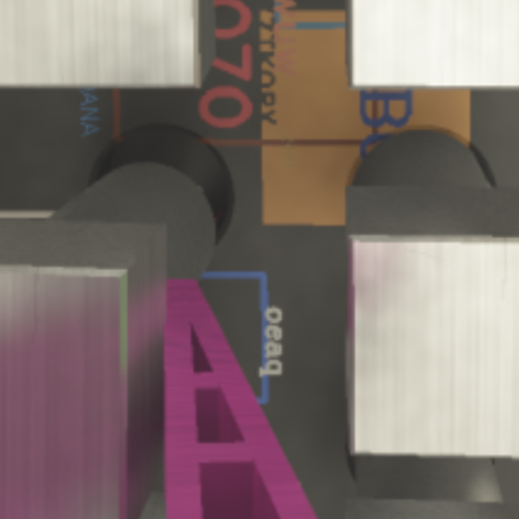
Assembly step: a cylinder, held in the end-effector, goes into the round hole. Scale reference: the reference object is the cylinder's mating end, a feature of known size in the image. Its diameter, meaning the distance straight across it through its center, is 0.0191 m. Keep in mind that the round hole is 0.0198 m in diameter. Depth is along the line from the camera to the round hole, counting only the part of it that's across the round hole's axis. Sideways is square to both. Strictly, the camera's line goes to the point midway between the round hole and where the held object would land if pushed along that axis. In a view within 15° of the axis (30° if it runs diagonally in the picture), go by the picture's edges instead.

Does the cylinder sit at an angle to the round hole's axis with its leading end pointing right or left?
Right
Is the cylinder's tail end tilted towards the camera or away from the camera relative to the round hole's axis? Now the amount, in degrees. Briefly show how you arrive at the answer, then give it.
Leading end at (146, 231)
50 mm back along its center line: (52, 335)
If it were straight, that would be at (75, 385)
The difference has a component of 33.1 px towards the camera
At about 9.75 px/mm, that's 33.1 / 9.75 = 3.4 mm
Its tail end leans asin(3.4 / 50) = 4° that way, so its leading end points away from the camera
=> Towards, 4°
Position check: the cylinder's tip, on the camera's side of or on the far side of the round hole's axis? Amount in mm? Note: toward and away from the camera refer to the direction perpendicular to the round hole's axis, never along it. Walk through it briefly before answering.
Leading end at (146, 231), round hole at (160, 196)
Gap along the axis ≈ 10.0 mm
Pushed straight in, it lands at (156, 211)
Its miss has a component of 15.0 px away from the camera
Scale that way ≈ 6.67 px/mm
Offset = 15.0 / 6.67 = 2.2 mm
=> Far side, 2.2 mm
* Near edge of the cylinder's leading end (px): (176, 169)
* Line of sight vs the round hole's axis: 17°
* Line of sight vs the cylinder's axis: 16°
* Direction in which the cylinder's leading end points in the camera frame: [0.13, 0.00, 0.99]
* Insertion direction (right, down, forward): [0.08, -0.10, 0.99]
